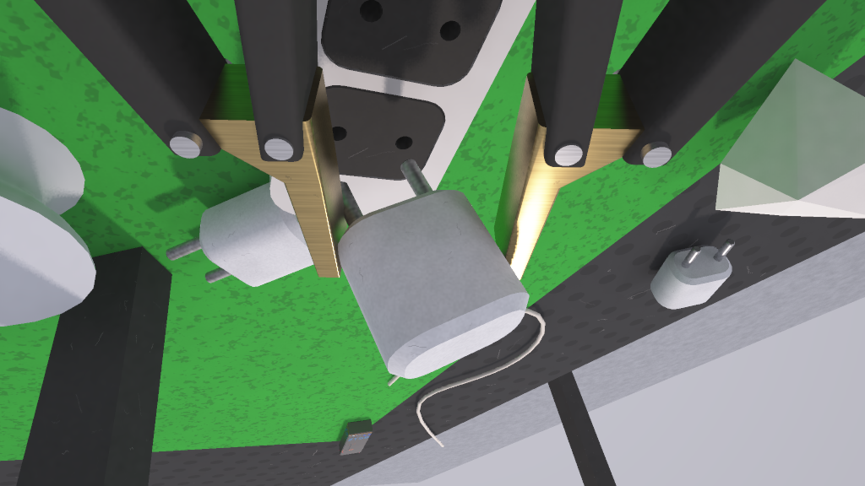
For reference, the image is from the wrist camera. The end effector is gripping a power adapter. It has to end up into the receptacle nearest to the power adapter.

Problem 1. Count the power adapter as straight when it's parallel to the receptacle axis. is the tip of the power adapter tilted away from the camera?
no

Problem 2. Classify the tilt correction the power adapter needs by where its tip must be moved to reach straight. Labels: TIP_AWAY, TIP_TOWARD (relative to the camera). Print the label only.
TIP_AWAY

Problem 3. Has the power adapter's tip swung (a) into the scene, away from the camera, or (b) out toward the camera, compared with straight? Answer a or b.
b

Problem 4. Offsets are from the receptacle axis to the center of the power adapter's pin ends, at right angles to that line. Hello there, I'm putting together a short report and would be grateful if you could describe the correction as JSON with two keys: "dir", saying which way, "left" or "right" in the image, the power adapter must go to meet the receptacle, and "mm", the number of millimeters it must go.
{"dir": "right", "mm": 1.4}

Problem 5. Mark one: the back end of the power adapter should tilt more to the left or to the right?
left

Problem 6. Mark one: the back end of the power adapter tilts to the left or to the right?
right

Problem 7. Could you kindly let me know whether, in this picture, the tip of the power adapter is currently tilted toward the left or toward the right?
The tip is tilted toward the left.

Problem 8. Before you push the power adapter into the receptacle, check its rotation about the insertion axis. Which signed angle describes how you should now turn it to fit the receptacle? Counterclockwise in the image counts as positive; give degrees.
-18°

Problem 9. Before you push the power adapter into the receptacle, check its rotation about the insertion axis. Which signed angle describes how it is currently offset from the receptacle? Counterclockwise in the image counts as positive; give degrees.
+18°

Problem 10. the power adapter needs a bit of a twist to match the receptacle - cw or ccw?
cw
